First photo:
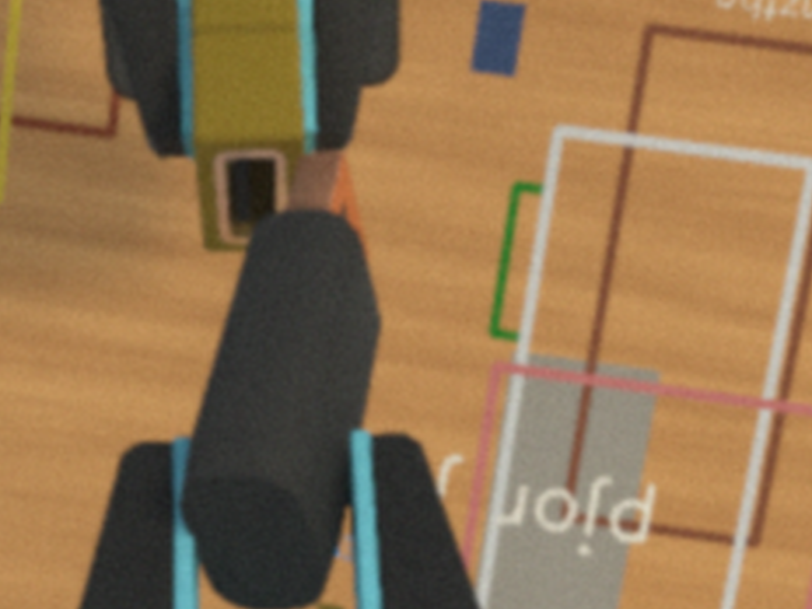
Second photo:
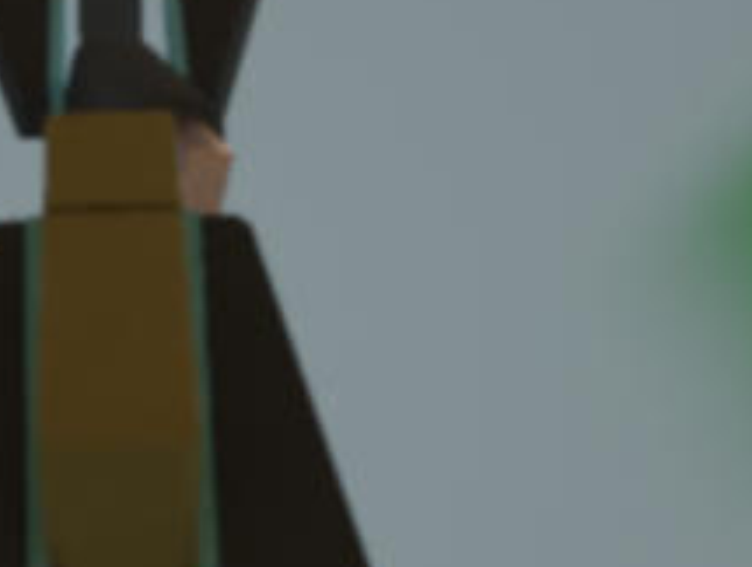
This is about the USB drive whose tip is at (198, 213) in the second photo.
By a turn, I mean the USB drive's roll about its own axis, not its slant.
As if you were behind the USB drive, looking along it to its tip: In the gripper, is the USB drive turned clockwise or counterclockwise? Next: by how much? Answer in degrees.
counterclockwise, 13 degrees
